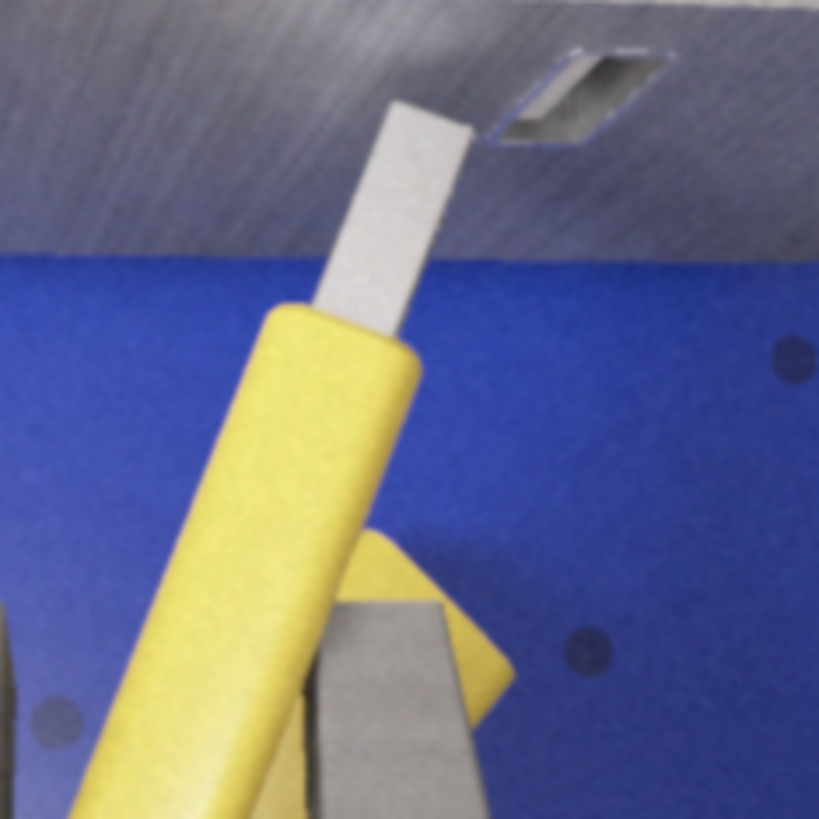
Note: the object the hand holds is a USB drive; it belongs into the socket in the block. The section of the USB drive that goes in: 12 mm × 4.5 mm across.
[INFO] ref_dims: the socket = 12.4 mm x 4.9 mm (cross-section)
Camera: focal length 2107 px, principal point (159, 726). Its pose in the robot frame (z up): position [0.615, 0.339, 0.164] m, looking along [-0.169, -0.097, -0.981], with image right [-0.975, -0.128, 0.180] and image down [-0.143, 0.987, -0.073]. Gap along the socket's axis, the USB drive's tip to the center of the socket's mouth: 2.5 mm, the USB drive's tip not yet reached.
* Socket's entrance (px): (577, 101)
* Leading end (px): (420, 160)
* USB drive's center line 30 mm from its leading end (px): (216, 682)
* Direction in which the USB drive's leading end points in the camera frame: [0.36, -0.92, 0.13]
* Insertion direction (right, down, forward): [-0.04, -1.00, 0.07]
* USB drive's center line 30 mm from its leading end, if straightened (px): (449, 726)
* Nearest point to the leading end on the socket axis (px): (580, 147)
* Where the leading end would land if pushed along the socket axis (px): (418, 114)
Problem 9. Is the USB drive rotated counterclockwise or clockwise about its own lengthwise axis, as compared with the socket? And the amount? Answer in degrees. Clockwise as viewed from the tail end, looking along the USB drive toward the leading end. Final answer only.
Counterclockwise, 11.0°
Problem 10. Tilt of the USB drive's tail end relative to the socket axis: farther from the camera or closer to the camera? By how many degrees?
Closer, 8.5°
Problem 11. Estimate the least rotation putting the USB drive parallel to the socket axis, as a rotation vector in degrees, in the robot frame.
[0, 0, 24]
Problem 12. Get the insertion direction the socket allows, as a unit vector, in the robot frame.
[0.17, -0.98, 0.00]
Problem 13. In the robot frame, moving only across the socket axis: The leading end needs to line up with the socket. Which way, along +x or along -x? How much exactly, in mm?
-x, 7.8 mm
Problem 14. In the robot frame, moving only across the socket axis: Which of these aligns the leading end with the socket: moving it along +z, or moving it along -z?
+z
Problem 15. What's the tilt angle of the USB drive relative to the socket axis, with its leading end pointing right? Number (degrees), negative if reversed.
22.6
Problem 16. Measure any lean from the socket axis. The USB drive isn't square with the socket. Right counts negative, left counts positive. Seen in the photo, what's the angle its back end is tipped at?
22.6°
